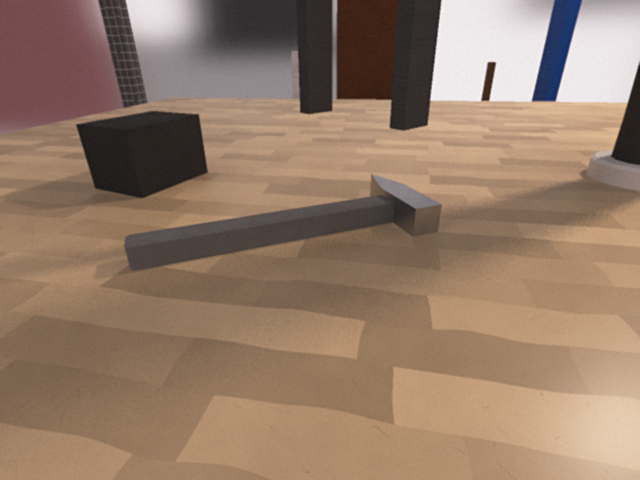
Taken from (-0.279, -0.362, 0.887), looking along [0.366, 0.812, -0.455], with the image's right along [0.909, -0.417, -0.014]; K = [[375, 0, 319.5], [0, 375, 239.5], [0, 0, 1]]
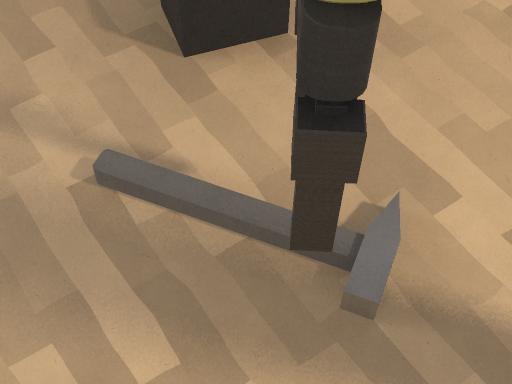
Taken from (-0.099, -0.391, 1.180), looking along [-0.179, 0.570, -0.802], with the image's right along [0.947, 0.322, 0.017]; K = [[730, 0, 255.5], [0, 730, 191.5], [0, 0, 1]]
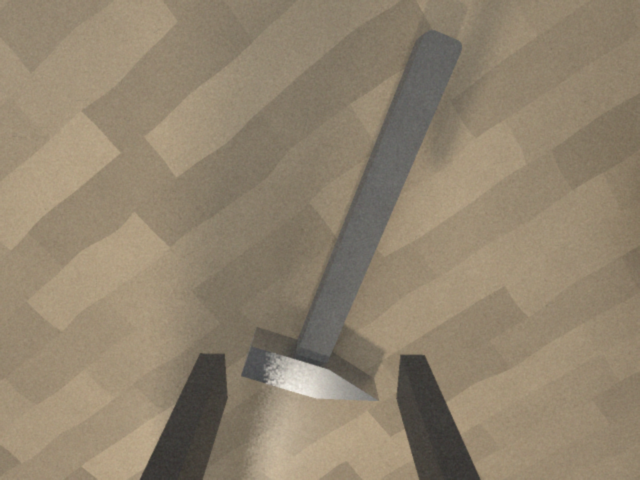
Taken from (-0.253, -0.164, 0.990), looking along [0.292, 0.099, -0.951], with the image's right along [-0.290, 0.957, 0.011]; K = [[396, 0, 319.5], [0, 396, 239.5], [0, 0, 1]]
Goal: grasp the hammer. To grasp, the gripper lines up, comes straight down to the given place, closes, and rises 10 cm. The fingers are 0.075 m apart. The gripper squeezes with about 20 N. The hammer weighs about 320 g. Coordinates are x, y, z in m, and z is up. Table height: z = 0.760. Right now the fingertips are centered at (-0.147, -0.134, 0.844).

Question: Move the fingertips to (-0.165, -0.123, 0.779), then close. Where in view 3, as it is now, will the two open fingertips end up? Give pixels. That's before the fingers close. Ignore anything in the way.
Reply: (274, 284) and (403, 285)

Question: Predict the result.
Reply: The fingers miss it, and close on air.
